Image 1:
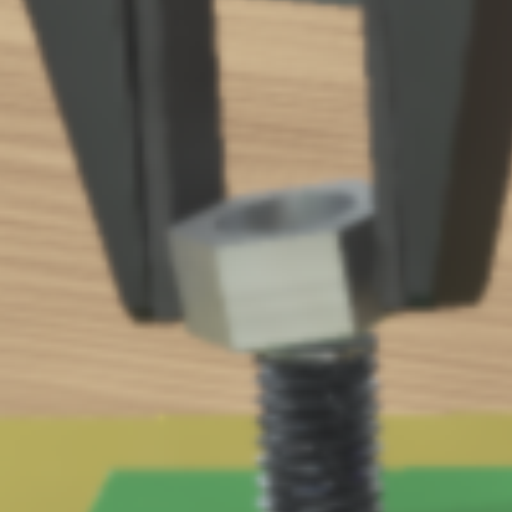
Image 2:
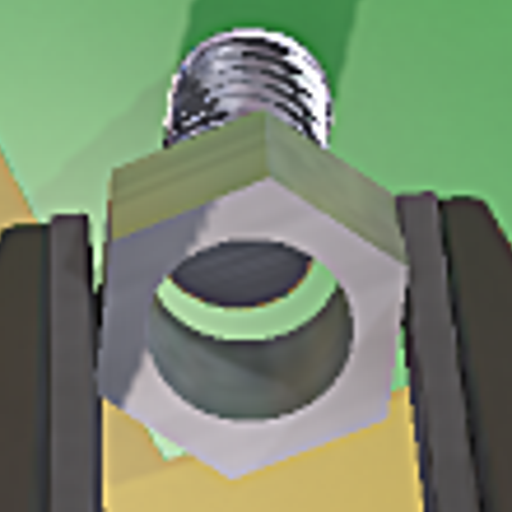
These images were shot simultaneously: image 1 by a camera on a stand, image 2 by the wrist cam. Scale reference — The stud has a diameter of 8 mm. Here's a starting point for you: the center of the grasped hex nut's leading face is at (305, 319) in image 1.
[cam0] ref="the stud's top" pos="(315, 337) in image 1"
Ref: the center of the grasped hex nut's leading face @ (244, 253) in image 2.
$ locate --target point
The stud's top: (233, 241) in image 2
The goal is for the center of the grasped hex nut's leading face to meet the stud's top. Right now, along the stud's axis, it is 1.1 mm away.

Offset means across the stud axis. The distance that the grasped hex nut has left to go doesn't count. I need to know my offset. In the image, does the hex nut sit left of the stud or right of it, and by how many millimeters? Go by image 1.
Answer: Left of it, 0.6 mm
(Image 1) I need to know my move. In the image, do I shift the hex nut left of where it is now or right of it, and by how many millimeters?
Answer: Right of it, 0.6 mm
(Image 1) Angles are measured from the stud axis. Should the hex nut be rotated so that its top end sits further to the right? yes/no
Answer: yes
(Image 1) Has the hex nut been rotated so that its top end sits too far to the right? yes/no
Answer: no
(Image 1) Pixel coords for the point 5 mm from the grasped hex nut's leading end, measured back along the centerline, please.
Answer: (291, 241)
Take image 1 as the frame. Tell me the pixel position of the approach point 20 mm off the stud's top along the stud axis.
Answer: (305, 15)
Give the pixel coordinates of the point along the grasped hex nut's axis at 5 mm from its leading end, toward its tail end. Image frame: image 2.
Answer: (248, 309)
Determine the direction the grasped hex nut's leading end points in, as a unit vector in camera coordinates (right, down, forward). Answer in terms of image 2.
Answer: [0.01, -0.30, 0.95]
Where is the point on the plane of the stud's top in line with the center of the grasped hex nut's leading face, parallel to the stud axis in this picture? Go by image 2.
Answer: (246, 239)
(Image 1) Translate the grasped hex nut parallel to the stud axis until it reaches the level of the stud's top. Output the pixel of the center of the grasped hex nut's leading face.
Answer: (305, 337)
